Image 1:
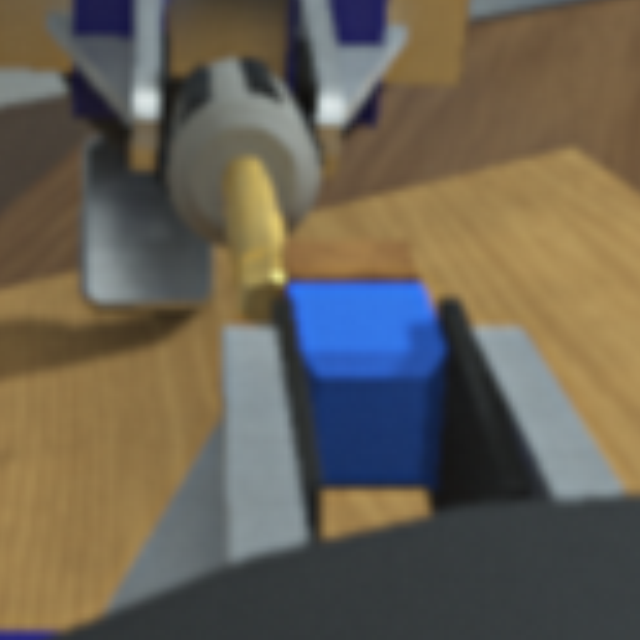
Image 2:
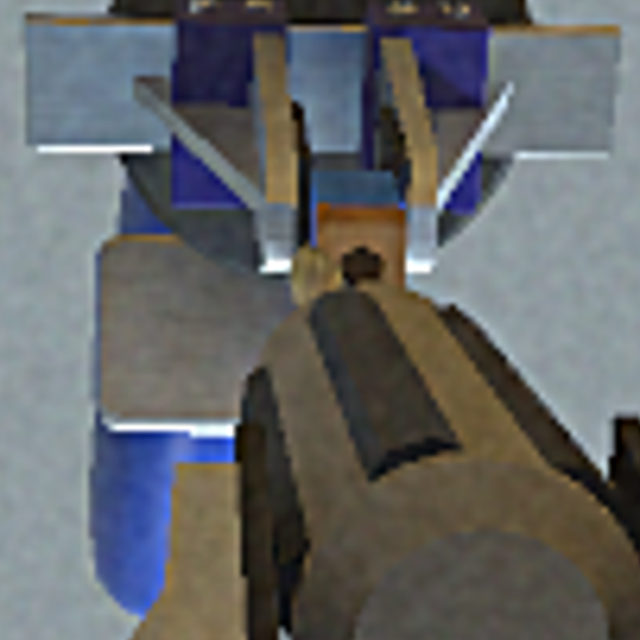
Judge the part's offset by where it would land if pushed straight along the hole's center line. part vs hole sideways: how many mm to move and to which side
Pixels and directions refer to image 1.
6.3 mm, right
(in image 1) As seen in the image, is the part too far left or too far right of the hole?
Too far left
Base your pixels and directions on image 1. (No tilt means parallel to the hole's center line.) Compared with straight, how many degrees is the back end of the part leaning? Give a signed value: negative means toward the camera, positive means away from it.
+10°
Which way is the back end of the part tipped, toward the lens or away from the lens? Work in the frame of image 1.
Away from the lens
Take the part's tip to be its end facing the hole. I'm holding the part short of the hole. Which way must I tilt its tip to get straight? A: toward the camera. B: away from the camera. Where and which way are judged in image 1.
B
